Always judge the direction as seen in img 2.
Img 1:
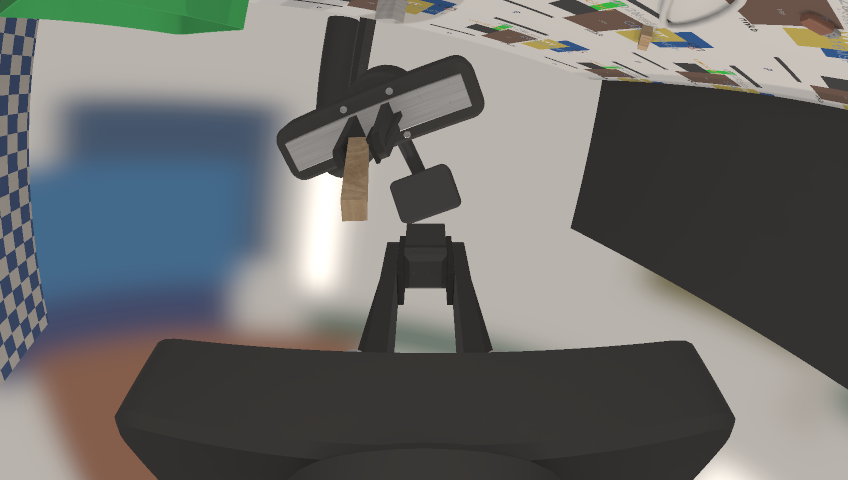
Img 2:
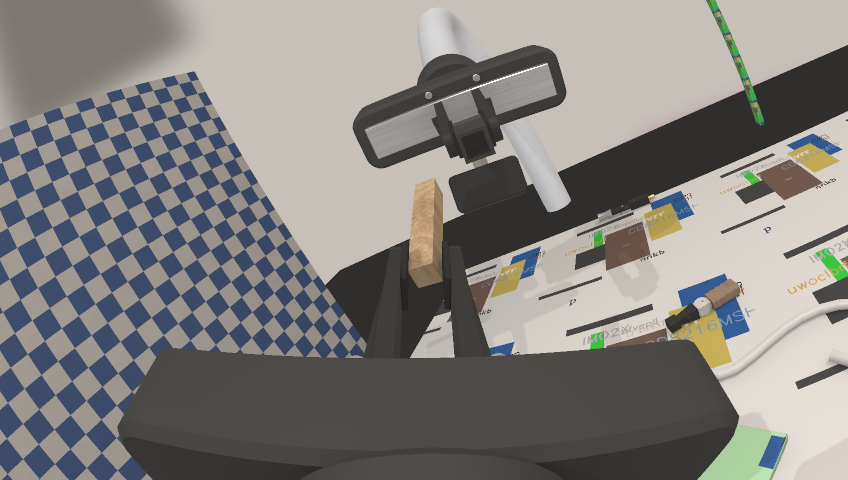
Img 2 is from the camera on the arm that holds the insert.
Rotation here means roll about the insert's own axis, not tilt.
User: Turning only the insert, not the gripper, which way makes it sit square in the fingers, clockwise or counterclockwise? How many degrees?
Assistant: clockwise, 23°
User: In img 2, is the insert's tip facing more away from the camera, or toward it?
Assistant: away
